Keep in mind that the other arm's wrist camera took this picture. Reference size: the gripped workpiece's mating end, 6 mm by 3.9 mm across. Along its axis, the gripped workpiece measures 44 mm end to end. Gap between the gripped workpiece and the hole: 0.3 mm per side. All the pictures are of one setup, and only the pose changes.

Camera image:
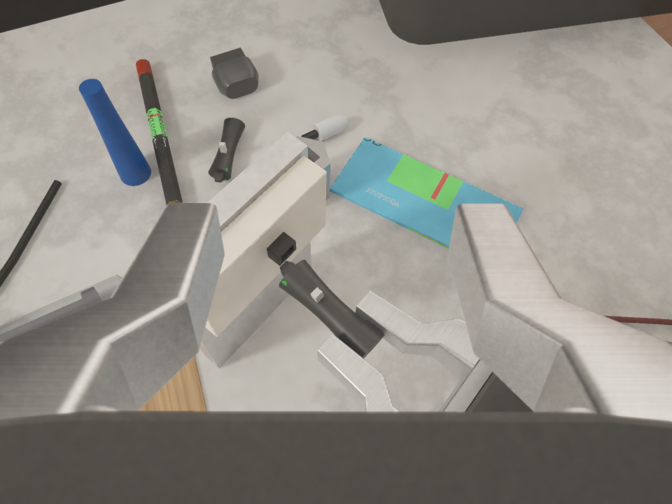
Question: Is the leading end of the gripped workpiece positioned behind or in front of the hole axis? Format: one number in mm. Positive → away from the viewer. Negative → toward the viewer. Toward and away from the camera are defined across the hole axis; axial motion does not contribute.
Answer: -1

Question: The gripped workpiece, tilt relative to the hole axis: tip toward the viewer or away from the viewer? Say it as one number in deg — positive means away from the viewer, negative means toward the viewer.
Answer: -2.2

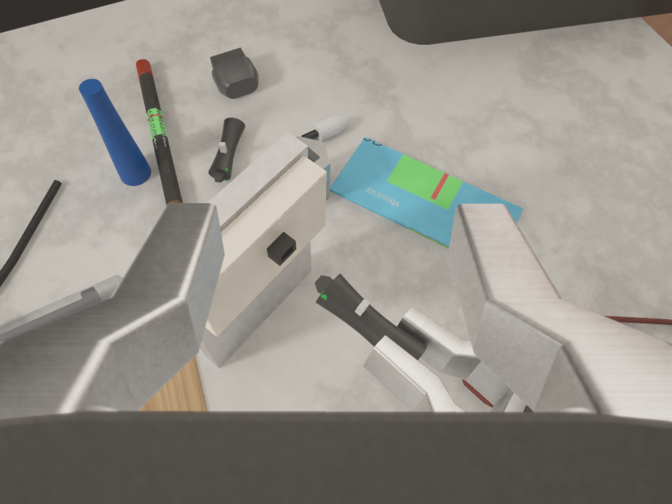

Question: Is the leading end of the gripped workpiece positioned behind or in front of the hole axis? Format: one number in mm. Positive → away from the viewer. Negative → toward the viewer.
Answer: -3

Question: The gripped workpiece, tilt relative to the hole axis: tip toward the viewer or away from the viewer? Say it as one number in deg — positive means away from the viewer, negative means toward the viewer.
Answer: -7.2

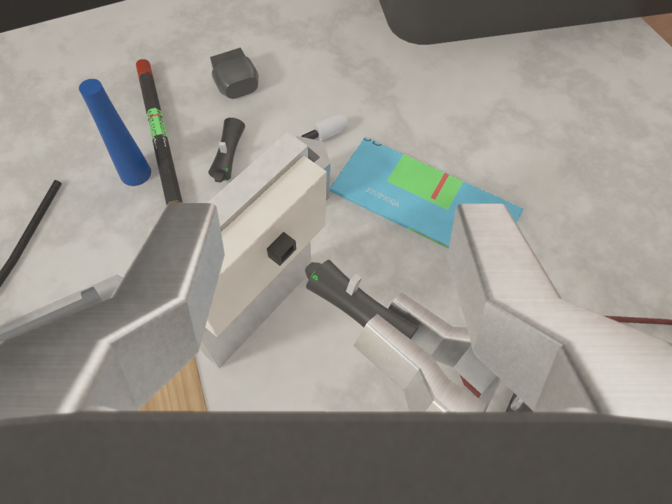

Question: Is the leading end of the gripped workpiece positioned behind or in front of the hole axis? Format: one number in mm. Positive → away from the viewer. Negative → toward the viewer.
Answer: -2

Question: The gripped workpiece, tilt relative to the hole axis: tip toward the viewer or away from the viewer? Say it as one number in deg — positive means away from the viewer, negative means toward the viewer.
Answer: 0.0

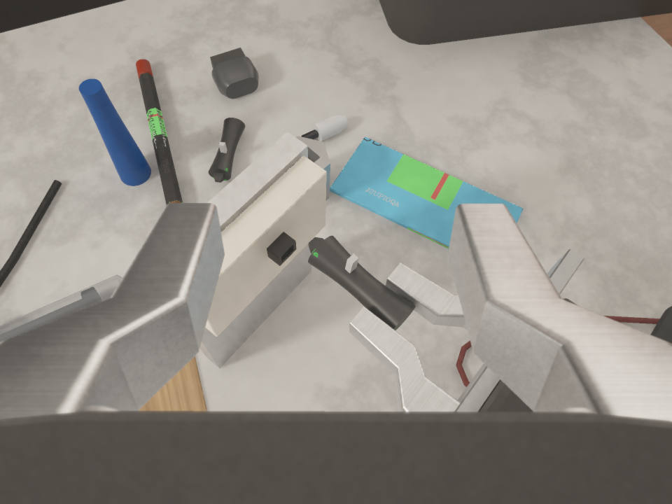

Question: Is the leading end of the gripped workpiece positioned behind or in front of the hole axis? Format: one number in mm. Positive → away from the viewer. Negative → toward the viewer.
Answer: 0

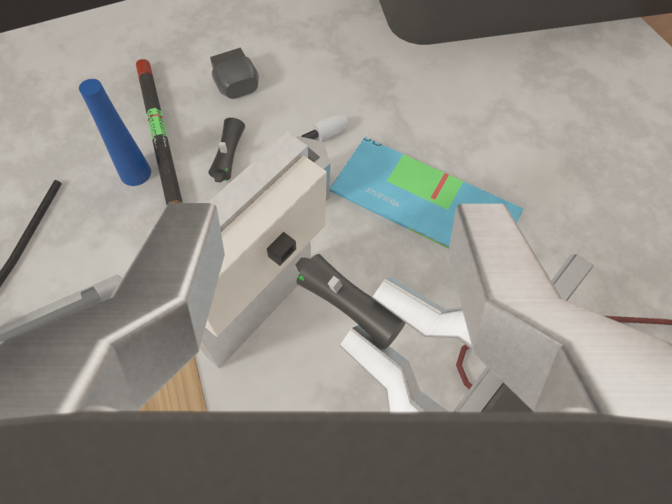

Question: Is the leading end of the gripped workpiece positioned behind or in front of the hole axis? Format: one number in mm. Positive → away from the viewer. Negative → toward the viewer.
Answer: 0

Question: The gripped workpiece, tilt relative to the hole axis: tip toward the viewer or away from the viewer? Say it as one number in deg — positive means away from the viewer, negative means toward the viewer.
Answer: 3.4

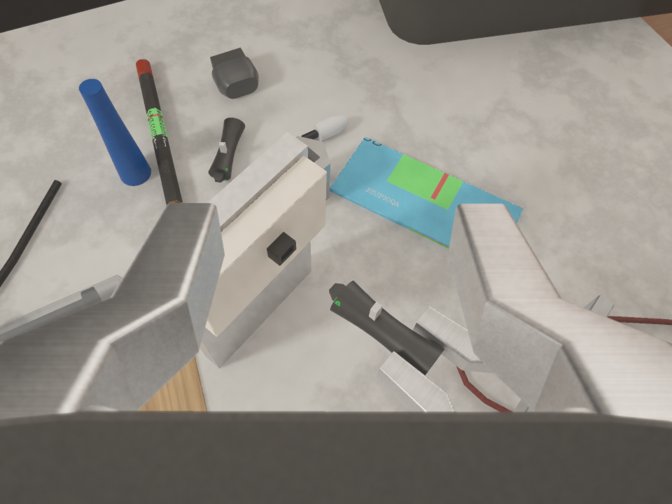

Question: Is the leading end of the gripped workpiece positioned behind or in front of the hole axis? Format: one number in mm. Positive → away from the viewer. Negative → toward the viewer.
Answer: 0

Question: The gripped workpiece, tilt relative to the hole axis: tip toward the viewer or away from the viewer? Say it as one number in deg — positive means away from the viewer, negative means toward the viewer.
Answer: 0.0

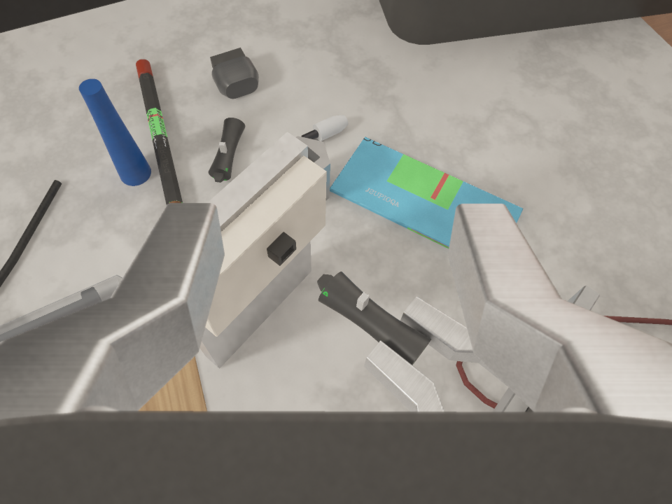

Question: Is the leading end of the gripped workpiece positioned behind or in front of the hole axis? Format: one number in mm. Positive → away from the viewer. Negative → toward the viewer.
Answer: 0

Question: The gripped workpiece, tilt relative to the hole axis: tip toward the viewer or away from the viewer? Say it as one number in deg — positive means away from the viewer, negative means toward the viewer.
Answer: -0.2

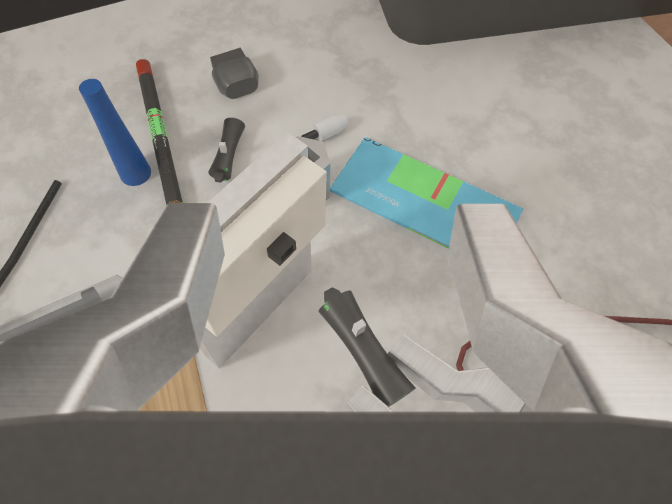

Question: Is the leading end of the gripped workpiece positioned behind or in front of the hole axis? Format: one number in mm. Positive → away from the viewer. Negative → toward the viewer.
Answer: -3

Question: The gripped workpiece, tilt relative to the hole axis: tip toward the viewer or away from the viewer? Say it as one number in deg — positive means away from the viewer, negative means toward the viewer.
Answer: 3.9
